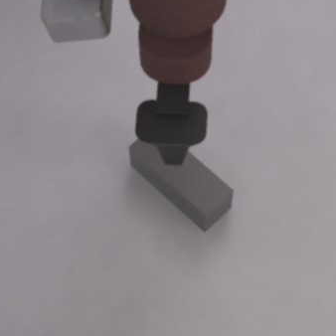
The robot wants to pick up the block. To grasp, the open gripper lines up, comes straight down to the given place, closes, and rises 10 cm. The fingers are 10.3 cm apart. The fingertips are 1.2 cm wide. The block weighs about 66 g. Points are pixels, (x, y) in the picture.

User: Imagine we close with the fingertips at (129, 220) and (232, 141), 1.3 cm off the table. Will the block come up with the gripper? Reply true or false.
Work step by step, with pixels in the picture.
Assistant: Way in: clear.
The fingers overlap it by 1.9 cm from their tips.
Width at the pads: 2.9 cm
Once gripped, the pads press on it about 5° from head-on.
Weight: about 66 g
Center of mass: (180, 177), 0.2 cm horizontally from the middle of where it's gripped
The pads can hold that.
Answer: true
